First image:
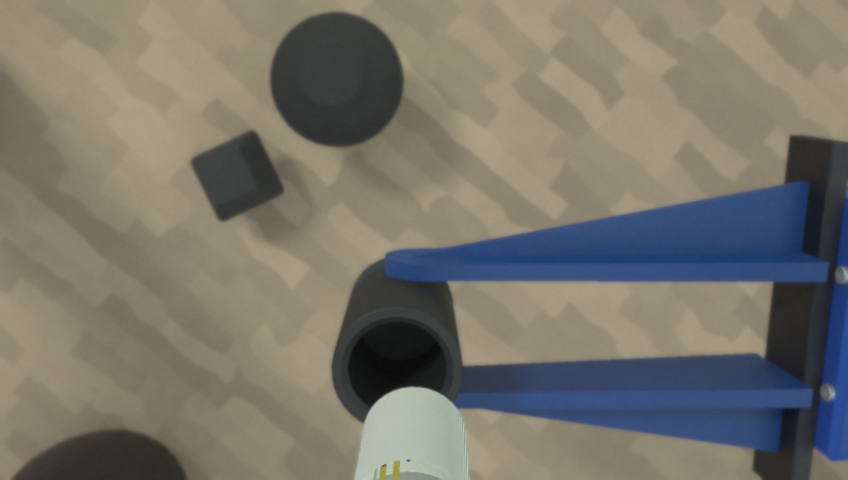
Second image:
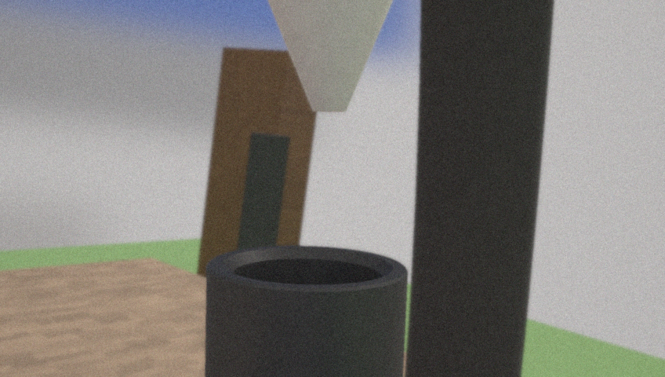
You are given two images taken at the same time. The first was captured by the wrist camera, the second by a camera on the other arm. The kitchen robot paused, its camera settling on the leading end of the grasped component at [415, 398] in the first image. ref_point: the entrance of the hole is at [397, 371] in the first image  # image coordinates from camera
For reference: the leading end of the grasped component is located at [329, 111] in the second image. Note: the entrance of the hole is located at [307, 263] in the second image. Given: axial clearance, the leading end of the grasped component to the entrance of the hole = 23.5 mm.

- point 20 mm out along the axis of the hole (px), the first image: [395, 403]
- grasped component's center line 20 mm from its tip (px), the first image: [413, 441]
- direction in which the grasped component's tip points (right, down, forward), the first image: [0.01, -0.22, 0.98]
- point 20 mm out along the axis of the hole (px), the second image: [311, 134]
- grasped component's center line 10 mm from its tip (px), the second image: [329, 41]
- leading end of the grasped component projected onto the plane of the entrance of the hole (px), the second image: [324, 270]
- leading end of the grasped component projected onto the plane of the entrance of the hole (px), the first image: [415, 361]
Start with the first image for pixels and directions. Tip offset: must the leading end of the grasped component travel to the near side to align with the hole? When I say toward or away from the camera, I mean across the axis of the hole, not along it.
no
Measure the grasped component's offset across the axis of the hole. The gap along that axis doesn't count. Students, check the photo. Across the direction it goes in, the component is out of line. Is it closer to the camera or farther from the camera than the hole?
Closer
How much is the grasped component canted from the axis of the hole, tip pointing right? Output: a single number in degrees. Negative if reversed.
1
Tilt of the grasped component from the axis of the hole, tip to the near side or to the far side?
near side
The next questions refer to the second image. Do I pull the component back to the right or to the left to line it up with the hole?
left
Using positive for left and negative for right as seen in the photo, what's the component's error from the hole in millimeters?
-2.5 mm
